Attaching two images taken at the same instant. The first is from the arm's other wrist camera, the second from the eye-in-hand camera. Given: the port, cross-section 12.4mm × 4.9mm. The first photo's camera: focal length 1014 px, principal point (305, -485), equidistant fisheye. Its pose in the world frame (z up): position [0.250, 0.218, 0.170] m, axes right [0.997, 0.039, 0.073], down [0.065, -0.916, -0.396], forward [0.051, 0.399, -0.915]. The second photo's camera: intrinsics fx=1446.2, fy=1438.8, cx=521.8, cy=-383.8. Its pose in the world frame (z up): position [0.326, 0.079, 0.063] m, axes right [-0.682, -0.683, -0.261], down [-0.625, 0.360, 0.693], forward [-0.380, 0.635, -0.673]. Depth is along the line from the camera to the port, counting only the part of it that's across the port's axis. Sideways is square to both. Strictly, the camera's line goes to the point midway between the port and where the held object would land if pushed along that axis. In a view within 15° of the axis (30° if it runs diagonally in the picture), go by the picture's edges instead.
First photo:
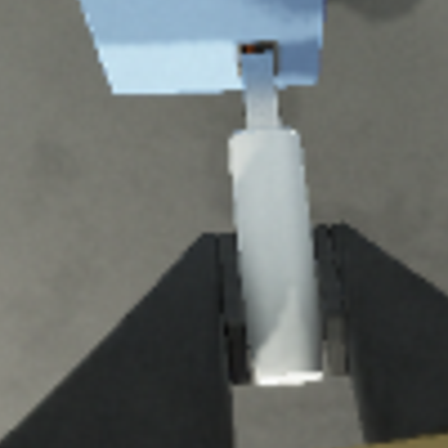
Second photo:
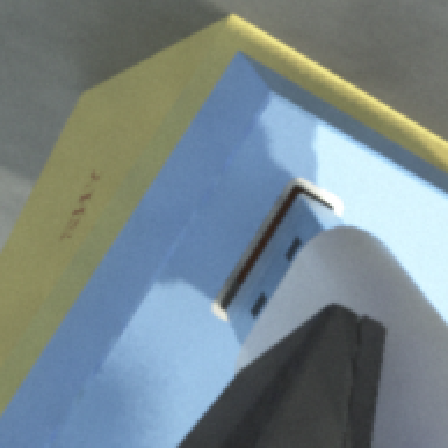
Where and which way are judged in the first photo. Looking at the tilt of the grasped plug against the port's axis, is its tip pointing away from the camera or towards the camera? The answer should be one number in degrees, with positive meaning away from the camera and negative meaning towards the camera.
0
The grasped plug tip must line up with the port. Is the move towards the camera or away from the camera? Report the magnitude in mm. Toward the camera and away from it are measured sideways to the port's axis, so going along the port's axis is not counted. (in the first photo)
0.0 mm
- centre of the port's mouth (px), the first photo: (257, 59)
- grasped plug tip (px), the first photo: (257, 67)
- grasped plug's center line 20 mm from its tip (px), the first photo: (270, 197)
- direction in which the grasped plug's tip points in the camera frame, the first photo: [-0.11, -0.59, 0.80]
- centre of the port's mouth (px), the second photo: (278, 256)
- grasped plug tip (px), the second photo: (282, 262)
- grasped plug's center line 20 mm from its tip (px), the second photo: (341, 363)
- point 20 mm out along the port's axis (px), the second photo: (335, 354)
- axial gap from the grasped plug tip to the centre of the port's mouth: 1.3 mm
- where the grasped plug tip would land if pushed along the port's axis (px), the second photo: (279, 257)
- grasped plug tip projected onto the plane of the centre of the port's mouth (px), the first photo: (256, 59)
